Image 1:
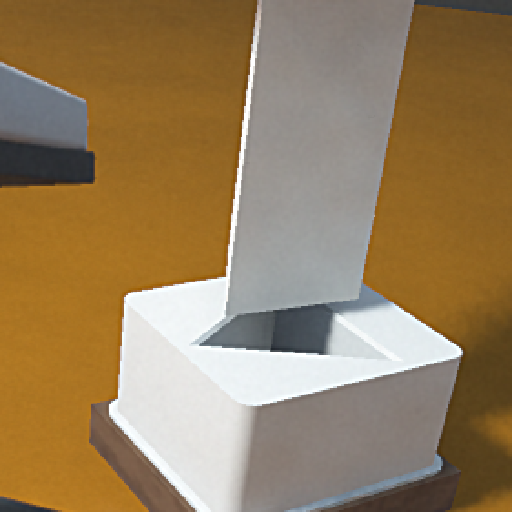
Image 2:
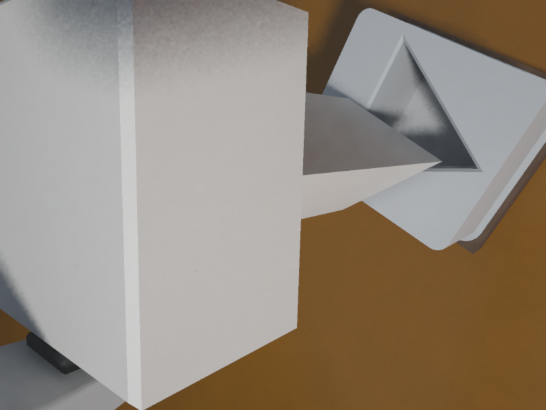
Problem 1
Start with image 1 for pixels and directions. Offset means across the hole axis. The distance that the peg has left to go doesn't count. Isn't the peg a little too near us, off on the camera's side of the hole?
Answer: No

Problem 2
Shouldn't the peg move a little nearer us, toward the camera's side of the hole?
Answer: Yes

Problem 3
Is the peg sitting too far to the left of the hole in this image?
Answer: Yes

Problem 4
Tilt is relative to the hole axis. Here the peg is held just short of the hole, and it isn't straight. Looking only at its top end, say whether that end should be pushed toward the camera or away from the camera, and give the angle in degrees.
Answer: Toward the camera, 2°

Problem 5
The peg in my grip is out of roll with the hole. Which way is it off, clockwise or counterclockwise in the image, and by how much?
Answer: Counterclockwise, by 26°.

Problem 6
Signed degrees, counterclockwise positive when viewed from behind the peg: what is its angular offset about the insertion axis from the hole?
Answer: +26

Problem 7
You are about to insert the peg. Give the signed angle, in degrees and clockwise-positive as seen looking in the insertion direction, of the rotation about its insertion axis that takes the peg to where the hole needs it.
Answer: +26°
